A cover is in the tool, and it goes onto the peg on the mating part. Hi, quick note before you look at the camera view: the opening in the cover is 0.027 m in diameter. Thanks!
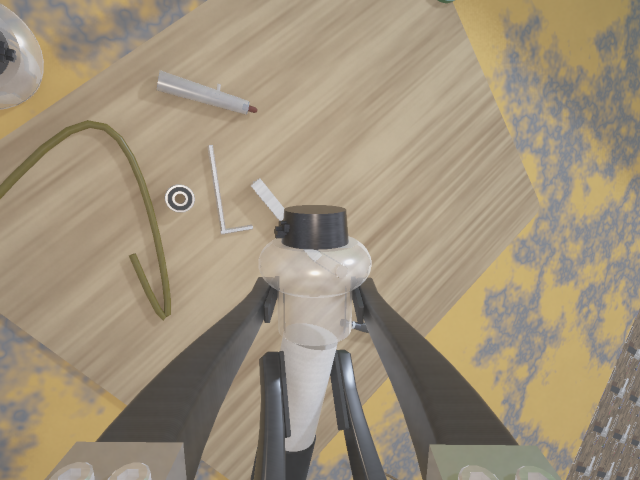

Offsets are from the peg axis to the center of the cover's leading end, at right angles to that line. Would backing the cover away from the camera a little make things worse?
No
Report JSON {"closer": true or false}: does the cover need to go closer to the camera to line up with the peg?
{"closer": false}
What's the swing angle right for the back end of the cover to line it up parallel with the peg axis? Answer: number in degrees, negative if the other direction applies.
12
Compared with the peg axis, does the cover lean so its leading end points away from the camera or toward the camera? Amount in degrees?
Away, 4°
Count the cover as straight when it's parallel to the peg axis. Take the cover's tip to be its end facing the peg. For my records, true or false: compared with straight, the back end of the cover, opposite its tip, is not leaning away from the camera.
True
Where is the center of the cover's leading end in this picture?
[314, 327]
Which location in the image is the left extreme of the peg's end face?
[284, 329]
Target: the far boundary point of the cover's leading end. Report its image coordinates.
[317, 312]
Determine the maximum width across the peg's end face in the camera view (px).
55 px
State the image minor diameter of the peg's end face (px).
24 px
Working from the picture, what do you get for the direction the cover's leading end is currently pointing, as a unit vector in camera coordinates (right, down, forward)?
[-0.01, 0.97, 0.23]
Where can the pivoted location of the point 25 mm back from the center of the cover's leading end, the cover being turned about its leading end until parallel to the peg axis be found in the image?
[327, 273]
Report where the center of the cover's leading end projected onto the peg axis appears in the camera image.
[314, 322]
